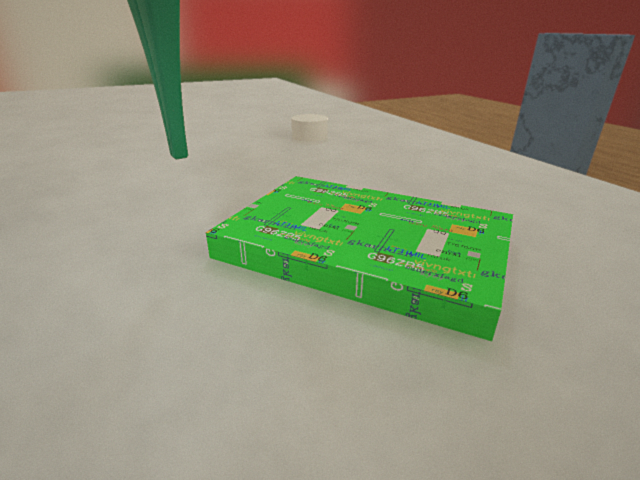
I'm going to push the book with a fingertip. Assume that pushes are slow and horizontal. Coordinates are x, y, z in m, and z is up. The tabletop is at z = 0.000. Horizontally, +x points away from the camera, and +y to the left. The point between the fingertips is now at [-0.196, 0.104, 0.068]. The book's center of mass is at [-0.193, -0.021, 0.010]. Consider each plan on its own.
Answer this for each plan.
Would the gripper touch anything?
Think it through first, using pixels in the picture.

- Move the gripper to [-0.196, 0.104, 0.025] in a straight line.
Path of the gripper's tip: [179, 157] to [190, 217]
Height above the table: 0.068 m to 0.025 m
Nothing is in the way.
Answer: No

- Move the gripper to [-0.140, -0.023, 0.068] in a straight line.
Path of the gripper's tip: [179, 157] to [366, 136]
Height above the table: 0.068 m to 0.068 m
Nothing is in the way.
Answer: No

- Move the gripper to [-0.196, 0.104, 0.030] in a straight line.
Path of the gripper's tip: [179, 157] to [189, 211]
Height above the table: 0.068 m to 0.030 m
Nothing is in the way.
Answer: No
